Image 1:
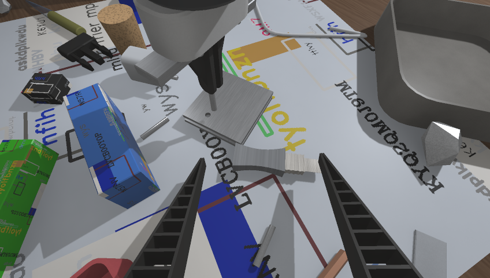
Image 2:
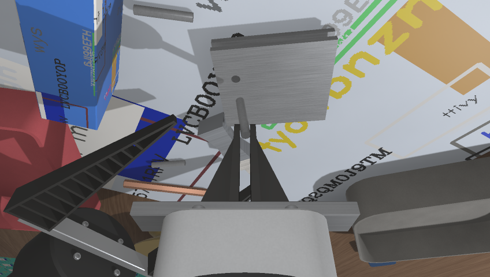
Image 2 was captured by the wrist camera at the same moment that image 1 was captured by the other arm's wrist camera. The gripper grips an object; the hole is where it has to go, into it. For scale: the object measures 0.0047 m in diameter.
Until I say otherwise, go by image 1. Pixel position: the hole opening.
(207, 114)
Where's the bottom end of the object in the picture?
(214, 109)
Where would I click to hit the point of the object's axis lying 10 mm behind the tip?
(212, 100)
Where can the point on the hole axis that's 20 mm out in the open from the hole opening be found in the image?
(204, 100)
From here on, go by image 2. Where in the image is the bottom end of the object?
(240, 100)
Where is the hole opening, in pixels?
(235, 79)
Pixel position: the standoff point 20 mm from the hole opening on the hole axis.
(234, 104)
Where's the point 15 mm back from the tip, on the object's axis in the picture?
(242, 118)
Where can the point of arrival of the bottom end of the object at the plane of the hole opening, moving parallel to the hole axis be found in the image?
(240, 88)
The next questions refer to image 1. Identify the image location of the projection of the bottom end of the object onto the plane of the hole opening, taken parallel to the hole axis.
(215, 116)
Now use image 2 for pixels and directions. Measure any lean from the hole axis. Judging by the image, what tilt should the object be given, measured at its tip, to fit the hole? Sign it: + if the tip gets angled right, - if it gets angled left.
6°
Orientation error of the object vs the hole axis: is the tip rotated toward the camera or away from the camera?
Away
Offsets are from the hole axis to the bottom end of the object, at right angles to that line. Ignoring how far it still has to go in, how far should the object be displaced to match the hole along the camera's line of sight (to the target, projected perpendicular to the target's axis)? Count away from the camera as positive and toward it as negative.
-6.4 mm
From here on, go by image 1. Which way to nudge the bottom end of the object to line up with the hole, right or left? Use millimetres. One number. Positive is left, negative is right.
6.2
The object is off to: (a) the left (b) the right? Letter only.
b
